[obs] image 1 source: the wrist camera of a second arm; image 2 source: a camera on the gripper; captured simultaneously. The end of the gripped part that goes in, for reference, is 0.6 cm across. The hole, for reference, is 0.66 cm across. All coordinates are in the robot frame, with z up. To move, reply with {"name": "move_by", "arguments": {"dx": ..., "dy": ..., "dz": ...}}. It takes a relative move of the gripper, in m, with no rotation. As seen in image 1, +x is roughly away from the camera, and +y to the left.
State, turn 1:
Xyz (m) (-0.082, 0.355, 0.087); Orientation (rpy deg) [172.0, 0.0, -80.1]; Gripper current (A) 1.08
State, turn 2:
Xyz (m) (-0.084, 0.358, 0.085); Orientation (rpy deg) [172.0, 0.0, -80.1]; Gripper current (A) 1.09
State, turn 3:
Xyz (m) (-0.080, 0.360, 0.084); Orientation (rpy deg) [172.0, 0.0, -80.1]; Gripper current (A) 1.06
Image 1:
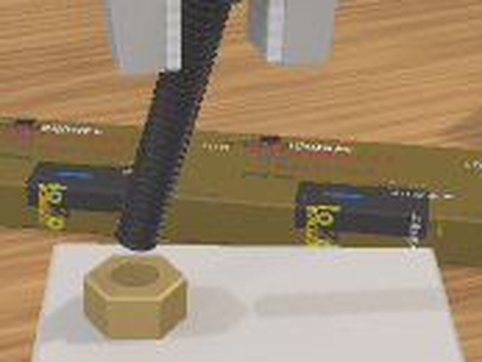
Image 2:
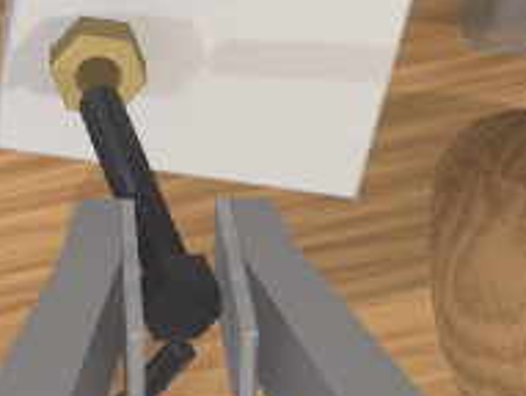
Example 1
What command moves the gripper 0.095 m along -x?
{"name": "move_by", "arguments": {"dx": -0.095, "dy": 0.000, "dz": 0.000}}
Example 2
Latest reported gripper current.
1.06 A
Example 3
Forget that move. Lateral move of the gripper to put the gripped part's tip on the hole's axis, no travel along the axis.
{"name": "move_by", "arguments": {"dx": 0.001, "dy": 0.000, "dz": 0.000}}
